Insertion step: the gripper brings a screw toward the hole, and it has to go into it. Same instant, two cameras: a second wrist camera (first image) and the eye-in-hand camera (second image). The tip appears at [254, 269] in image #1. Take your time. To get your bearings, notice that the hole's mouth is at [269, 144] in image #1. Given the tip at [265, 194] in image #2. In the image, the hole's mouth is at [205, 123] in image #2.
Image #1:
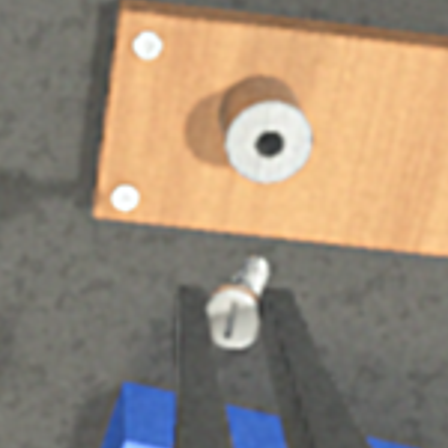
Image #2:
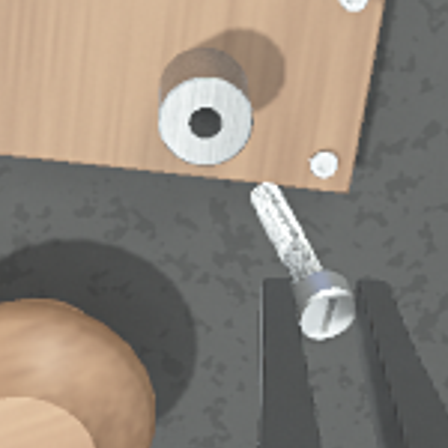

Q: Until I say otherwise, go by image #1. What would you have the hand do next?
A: Tilt the screw's tail end 10° right and 16° away from the camera, pivoting on its tip. Shift the screw 8.1 mm right and 2.5 mm towards the camera. Then guide it straight in.
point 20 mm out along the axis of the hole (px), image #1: [286, 190]
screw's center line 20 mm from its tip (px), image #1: [235, 310]
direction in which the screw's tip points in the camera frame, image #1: [0.26, -0.27, 0.93]
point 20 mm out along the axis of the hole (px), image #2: [208, 174]
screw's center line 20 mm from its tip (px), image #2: [315, 292]
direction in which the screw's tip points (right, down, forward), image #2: [-0.24, -0.61, 0.75]
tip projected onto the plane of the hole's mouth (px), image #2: [249, 93]
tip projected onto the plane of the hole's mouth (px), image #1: [228, 170]
